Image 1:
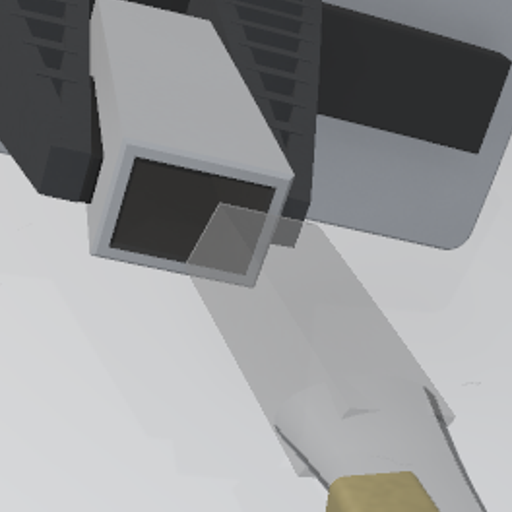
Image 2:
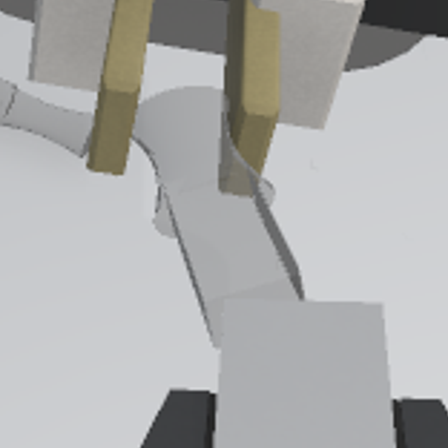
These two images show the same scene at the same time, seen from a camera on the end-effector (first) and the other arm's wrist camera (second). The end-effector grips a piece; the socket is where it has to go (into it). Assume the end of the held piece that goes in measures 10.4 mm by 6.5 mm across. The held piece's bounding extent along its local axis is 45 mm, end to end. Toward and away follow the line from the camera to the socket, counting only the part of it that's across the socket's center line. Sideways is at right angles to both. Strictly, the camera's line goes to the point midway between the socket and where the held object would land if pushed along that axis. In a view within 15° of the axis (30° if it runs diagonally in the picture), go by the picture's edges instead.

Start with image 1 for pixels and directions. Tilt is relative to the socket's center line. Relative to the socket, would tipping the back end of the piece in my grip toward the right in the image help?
No
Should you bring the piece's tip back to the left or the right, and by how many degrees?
The right, 10°
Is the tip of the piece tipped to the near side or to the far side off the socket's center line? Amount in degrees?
15 deg to the near side
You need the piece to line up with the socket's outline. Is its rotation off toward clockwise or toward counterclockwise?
It's off toward clockwise.
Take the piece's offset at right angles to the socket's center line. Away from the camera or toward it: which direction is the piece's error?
Away from the camera.
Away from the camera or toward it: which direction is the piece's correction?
Toward the camera.
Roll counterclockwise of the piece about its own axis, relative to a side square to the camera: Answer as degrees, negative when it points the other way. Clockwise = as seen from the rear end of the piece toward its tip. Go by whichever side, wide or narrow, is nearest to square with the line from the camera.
35
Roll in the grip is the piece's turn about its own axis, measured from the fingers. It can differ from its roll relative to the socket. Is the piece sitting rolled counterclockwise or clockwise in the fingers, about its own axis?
clockwise
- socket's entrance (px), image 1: (192, 217)
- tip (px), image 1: (250, 243)
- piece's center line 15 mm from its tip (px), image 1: (328, 364)
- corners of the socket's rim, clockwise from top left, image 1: (138, 161), (270, 190), (242, 270), (114, 244)
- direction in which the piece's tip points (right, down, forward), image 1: [-0.20, -0.54, 0.81]
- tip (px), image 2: (257, 312)
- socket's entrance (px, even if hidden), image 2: (303, 341)
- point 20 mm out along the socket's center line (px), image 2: (302, 212)
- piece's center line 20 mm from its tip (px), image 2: (215, 209)
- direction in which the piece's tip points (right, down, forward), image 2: [0.17, 0.31, -0.94]
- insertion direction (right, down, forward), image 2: [-0.11, 0.44, -0.89]
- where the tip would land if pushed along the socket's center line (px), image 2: (256, 337)
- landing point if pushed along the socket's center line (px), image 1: (244, 224)
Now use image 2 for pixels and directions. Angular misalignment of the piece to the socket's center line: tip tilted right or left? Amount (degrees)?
16 deg right
